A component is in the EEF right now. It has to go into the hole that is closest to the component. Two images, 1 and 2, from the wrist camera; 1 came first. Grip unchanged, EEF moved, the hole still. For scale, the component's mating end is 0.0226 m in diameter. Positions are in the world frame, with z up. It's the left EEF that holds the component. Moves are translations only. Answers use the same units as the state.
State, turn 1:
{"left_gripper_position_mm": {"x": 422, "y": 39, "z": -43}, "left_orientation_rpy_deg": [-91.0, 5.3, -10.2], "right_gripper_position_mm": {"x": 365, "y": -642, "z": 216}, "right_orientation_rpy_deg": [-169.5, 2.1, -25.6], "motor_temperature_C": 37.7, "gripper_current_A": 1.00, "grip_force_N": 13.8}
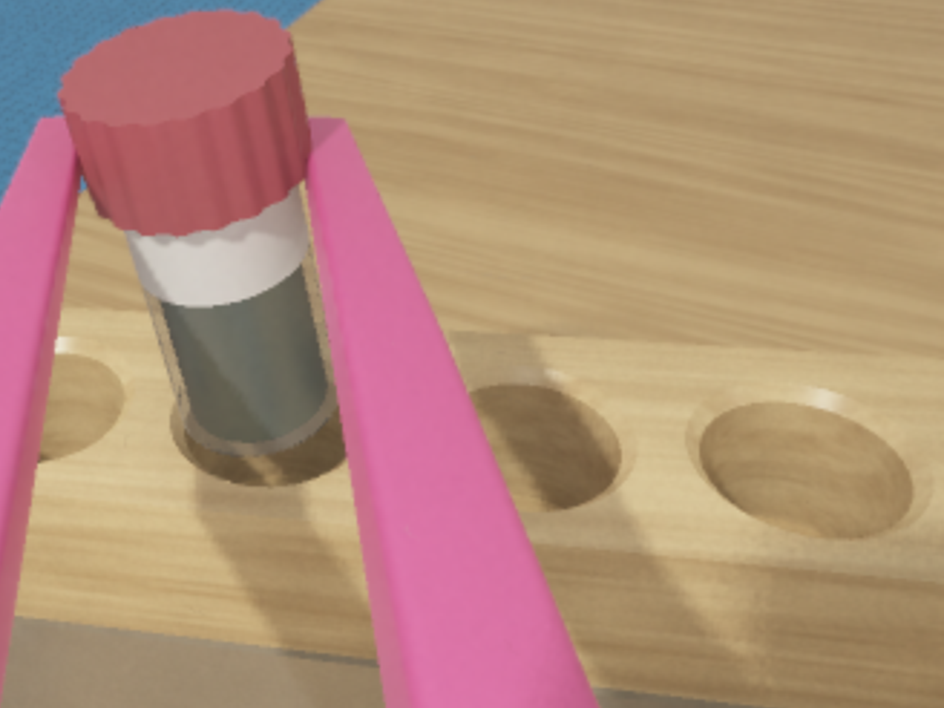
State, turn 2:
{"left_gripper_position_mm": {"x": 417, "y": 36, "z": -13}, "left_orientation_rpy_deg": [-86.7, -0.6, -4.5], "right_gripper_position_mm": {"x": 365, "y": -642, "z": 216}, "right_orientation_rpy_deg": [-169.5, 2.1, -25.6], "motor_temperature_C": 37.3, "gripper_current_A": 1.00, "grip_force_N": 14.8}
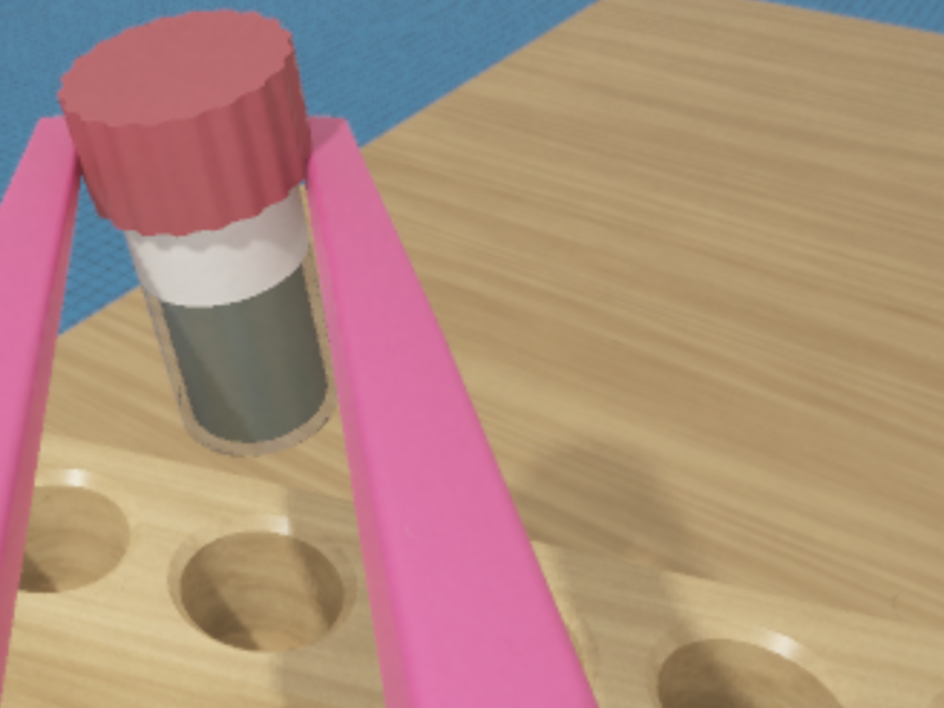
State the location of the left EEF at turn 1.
{"x": 422, "y": 39, "z": -43}
